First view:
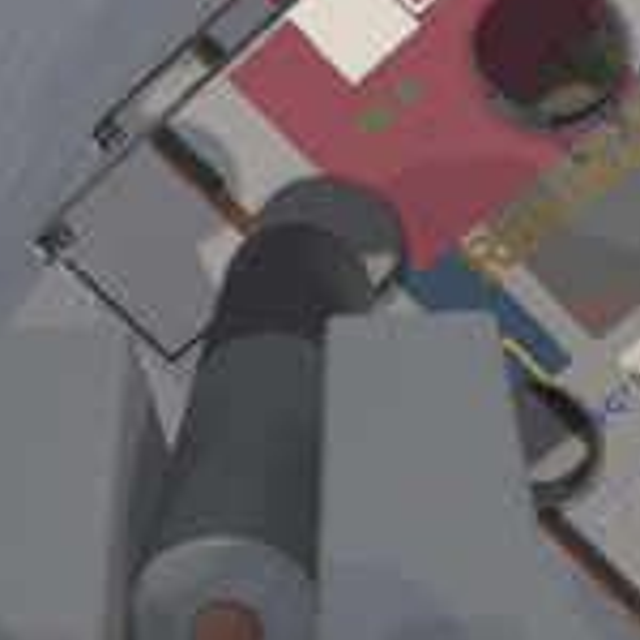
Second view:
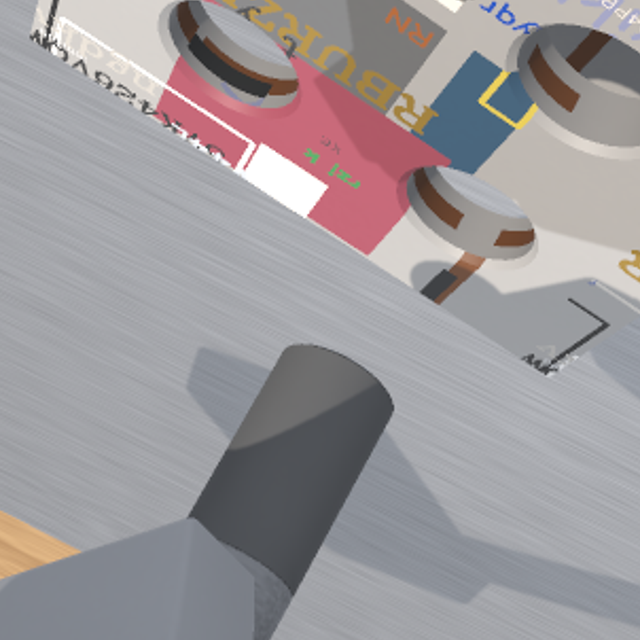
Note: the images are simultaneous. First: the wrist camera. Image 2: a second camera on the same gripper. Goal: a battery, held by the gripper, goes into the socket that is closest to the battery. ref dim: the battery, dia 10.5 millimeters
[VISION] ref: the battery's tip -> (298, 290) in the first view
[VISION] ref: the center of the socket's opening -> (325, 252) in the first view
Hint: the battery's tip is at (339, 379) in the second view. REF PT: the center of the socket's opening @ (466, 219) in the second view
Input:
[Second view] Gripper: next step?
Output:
Shift the battery 2.9 mm right and 3.0 mm to the near side. Then guide it straight in.
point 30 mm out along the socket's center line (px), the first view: (289, 426)
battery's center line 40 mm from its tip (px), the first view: (235, 588)
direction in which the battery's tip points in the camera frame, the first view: [-0.02, -0.42, 0.91]
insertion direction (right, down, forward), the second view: [0.44, -0.85, 0.29]
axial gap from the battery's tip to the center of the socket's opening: 17.2 mm
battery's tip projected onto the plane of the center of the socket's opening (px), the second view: (428, 218)
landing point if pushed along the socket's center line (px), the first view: (318, 202)
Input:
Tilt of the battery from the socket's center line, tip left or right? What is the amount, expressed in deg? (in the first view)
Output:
0°
